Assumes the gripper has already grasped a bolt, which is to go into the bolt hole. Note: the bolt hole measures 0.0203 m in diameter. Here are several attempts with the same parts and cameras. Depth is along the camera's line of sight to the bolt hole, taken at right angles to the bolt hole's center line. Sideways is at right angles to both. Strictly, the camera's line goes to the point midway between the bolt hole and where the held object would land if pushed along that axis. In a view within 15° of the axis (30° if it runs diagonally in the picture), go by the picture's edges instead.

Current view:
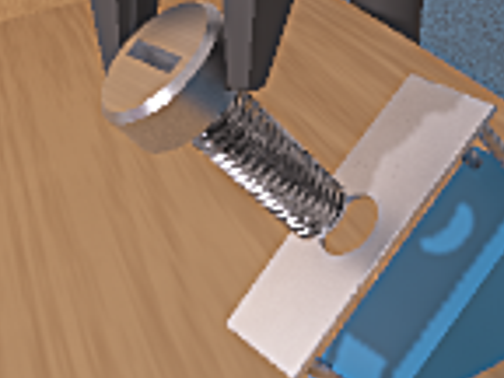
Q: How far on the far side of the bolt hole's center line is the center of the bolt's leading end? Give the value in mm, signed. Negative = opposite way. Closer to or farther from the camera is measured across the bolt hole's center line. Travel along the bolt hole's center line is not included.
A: +7
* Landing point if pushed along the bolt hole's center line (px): [329, 220]

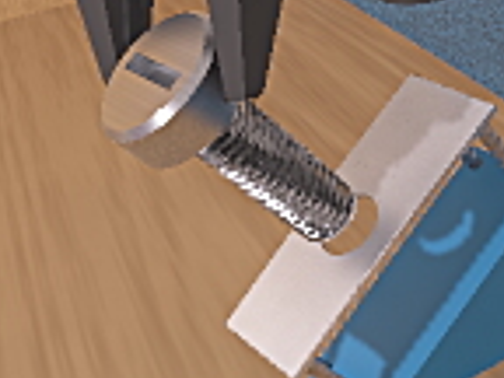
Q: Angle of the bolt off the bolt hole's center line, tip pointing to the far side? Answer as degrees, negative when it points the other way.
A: +0.7
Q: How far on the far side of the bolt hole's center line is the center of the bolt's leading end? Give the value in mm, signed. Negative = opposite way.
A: +4
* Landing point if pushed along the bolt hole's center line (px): [339, 222]

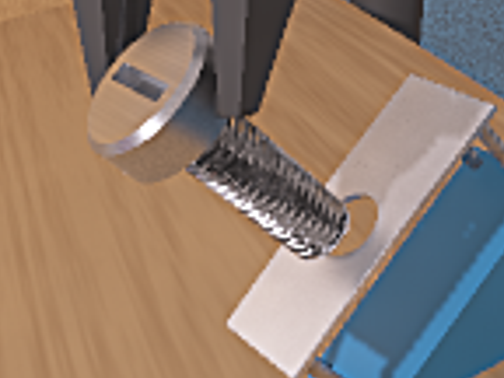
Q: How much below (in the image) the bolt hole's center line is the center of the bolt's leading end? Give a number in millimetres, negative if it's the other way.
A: +6
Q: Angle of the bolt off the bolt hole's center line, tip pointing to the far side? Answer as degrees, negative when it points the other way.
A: +0.1
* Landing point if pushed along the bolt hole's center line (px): [339, 245]

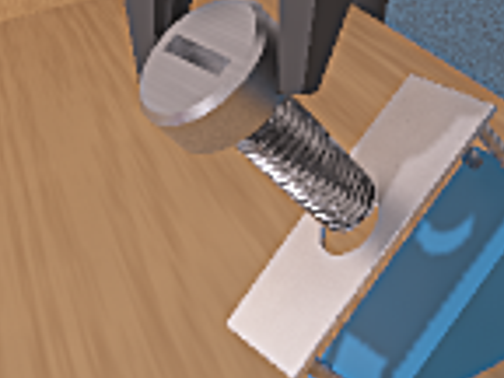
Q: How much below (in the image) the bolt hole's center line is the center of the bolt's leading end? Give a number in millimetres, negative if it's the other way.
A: -4
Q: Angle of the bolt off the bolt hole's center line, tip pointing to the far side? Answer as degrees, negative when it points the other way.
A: +4.8
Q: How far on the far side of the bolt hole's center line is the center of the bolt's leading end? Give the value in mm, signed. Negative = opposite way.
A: +4
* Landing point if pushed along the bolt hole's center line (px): [351, 206]

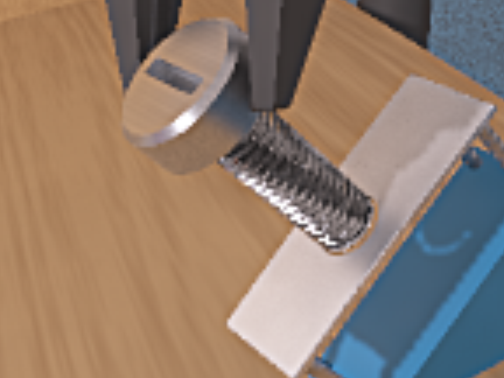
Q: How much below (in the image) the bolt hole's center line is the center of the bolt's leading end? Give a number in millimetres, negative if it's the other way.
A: 0
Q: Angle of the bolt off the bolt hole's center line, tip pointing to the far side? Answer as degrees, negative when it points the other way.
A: 0.0
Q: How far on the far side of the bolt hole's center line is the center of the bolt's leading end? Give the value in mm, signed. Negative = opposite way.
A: 0
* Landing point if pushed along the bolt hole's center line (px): [348, 224]
